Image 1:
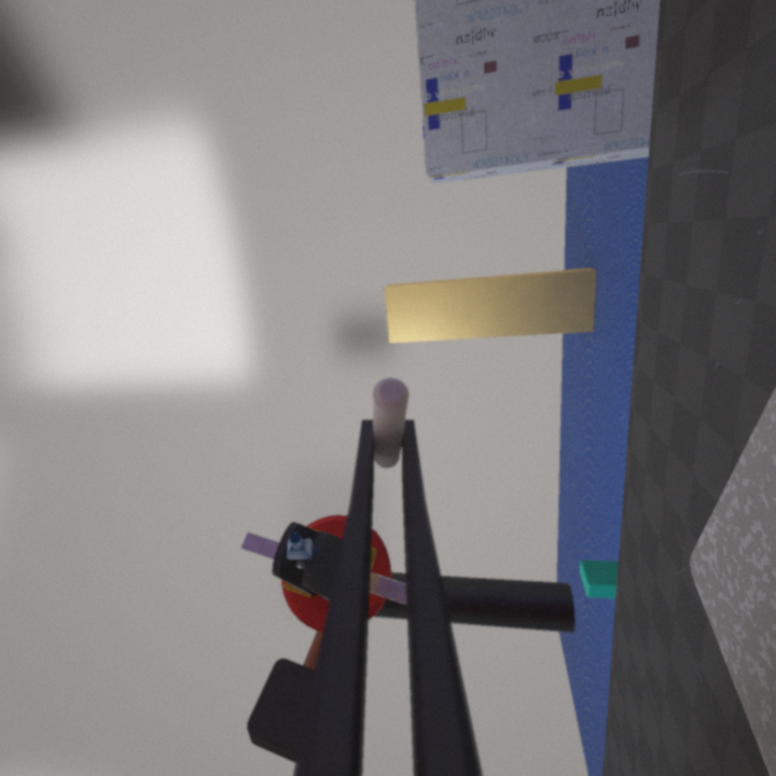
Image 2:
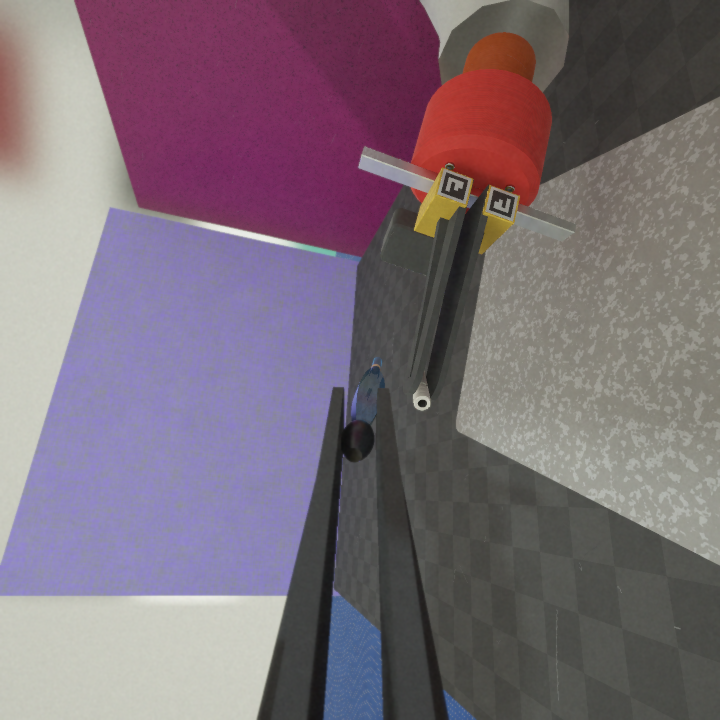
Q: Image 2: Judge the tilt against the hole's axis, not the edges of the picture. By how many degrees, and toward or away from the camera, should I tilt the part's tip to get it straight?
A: 3 degrees, toward the camera.
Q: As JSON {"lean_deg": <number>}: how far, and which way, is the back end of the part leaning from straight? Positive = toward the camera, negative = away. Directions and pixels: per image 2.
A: {"lean_deg": 3}
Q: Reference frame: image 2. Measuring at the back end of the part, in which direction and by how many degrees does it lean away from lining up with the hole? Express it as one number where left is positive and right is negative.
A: +5°
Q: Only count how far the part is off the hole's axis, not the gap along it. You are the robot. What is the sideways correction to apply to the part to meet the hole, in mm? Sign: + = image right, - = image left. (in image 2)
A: +17 mm
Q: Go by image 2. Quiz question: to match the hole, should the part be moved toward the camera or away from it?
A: Away from it
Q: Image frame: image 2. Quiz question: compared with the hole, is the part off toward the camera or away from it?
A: Toward it
